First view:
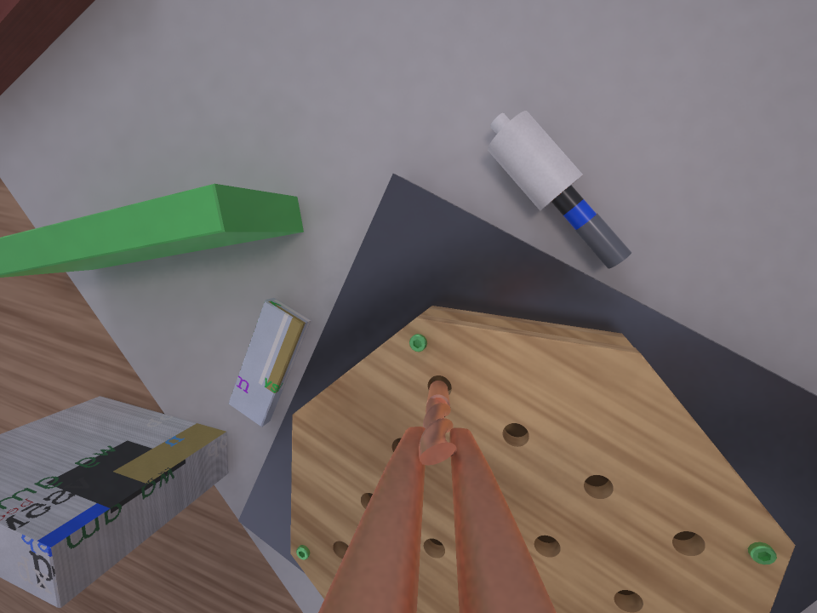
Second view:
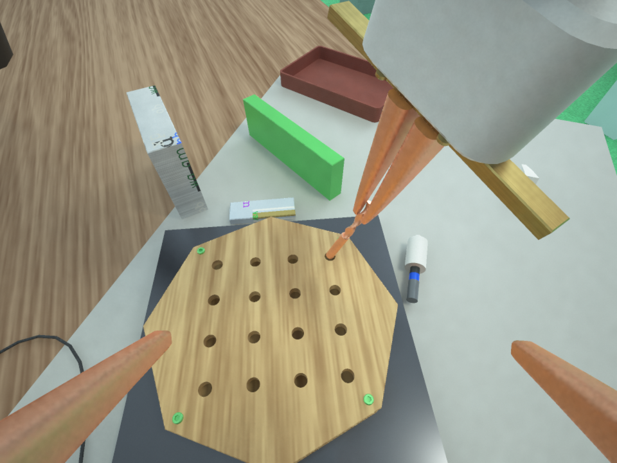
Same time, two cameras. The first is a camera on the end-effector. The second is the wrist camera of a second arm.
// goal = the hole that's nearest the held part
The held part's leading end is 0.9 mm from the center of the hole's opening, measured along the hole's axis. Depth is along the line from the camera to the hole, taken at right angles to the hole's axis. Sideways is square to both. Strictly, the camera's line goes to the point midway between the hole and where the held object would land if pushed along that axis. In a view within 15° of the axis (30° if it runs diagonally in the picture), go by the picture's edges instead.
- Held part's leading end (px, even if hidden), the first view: [438, 389]
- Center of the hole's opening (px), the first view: [439, 387]
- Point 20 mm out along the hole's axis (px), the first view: [423, 415]
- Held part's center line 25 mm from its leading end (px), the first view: [438, 404]
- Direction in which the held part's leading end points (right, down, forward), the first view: [0.08, 0.07, 0.99]
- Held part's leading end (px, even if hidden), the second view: [329, 255]
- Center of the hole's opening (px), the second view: [330, 256]
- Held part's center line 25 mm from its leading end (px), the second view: [343, 238]
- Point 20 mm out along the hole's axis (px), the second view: [331, 240]
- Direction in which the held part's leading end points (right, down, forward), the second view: [-0.33, 0.53, 0.78]
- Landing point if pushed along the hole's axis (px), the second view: [329, 256]
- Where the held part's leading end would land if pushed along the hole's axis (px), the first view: [439, 388]
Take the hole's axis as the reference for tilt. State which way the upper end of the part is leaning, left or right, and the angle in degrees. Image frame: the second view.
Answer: Right, 20 degrees
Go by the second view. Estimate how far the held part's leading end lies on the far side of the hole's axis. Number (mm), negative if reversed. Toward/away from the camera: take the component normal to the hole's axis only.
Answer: -0.2
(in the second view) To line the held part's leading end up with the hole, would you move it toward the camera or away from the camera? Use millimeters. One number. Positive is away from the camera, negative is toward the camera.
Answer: 0.2
